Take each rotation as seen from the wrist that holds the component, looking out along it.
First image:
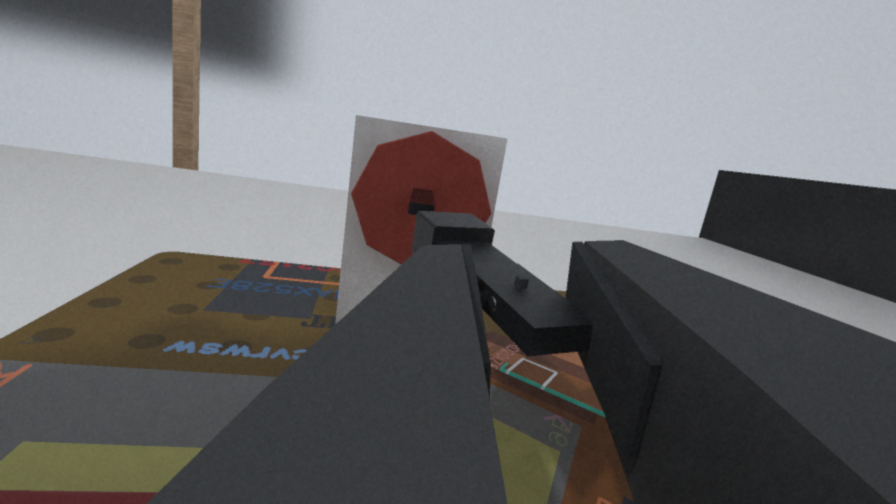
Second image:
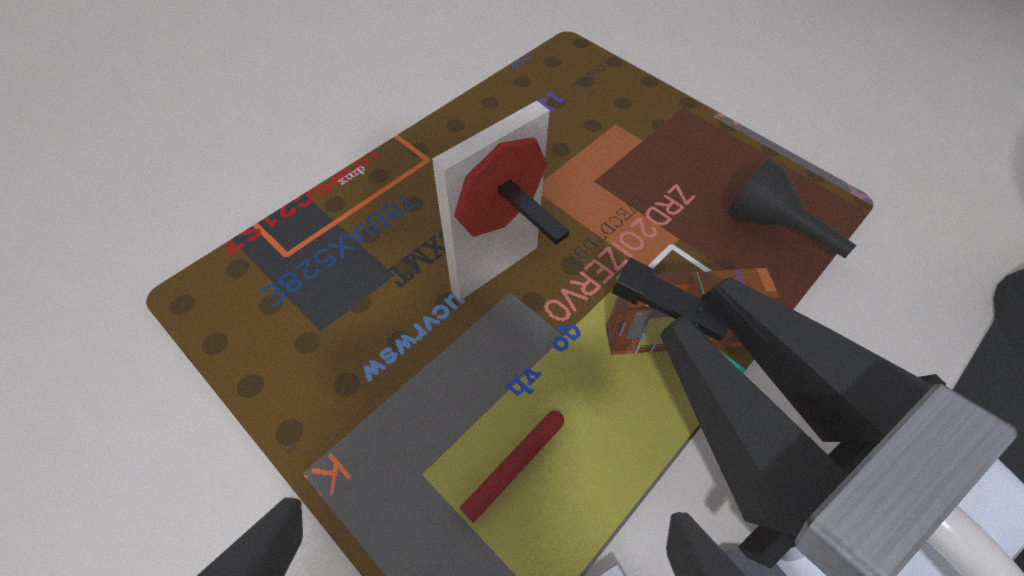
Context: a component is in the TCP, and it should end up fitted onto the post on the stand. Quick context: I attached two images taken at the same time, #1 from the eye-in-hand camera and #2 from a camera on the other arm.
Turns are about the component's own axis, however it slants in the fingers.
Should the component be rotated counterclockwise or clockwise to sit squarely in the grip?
Counterclockwise
